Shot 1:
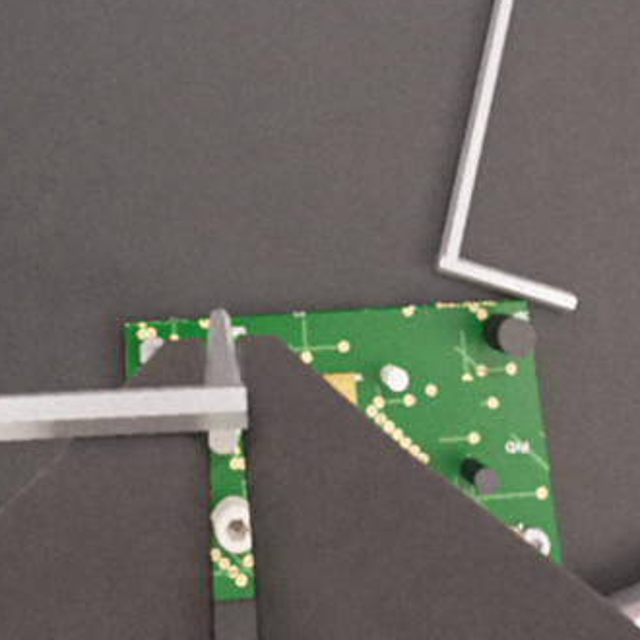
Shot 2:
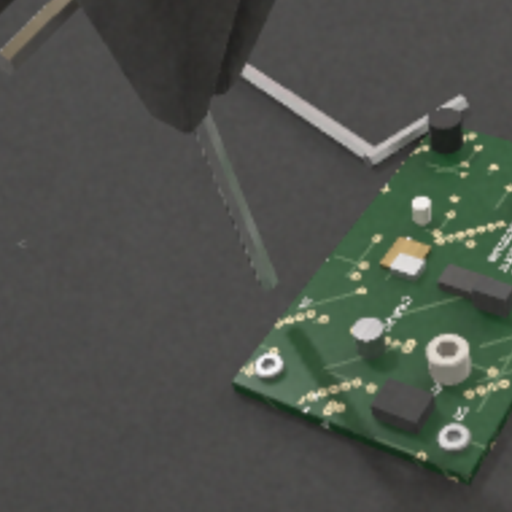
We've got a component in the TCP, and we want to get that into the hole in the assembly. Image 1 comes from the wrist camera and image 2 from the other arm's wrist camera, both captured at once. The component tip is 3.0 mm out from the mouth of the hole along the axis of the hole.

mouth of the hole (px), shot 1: [237, 530]
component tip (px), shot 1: [219, 318]
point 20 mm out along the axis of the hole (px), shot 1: [252, 581]
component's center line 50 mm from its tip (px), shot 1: [221, 358]
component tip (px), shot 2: [269, 283]
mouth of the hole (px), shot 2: [447, 348]
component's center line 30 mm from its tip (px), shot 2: [222, 173]
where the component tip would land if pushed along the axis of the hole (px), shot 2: [272, 293]
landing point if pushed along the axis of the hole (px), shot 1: [217, 316]
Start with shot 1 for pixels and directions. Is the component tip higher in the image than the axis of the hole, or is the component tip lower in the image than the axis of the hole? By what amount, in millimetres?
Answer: higher, 37 mm
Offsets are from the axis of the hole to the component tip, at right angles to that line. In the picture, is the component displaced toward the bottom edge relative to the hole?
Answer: No
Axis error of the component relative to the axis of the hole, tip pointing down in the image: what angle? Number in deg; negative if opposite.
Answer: +1
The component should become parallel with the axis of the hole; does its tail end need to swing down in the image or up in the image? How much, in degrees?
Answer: down, 1°
